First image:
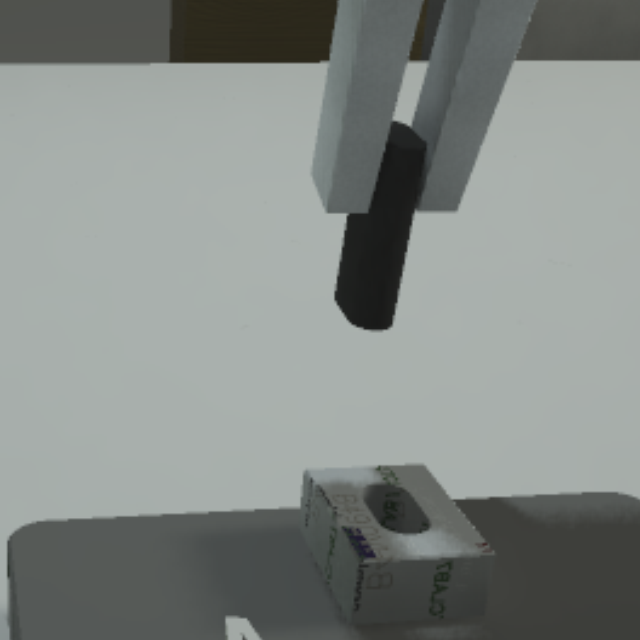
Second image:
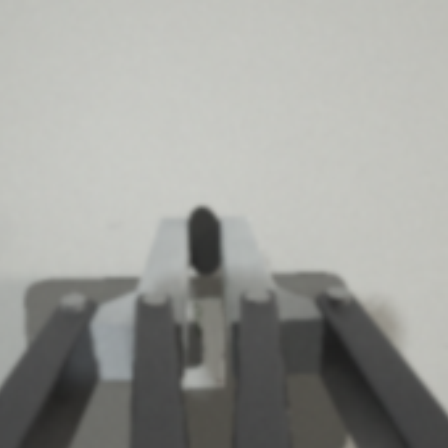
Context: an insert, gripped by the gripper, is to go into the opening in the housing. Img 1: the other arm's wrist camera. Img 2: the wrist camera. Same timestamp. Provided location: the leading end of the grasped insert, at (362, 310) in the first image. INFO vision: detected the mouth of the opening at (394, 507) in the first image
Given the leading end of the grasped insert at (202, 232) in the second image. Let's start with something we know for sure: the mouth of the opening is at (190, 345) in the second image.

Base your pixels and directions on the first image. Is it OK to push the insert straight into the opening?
Not yet. Tilt the insert's back end 3.0° to the left and 5.1° away from the viewer, pivoting on its tip. Shift the insert 9.7 mm to the right and 37.6 mm toward the viewer. Then push it straight in.
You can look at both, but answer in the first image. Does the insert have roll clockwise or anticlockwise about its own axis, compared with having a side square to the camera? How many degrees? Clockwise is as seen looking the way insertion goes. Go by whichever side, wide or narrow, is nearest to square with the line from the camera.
21.7° anticlockwise
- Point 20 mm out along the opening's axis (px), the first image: (410, 395)
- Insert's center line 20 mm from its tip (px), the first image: (381, 207)
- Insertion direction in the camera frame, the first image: [-0.05, 0.89, 0.45]
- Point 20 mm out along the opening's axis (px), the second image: (189, 356)
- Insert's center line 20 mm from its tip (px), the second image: (204, 238)
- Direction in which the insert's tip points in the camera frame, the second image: [-0.04, -0.05, 1.00]
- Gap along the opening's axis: 20.0 mm
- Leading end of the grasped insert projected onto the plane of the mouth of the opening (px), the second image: (202, 233)
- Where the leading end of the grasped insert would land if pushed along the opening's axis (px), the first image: (351, 409)
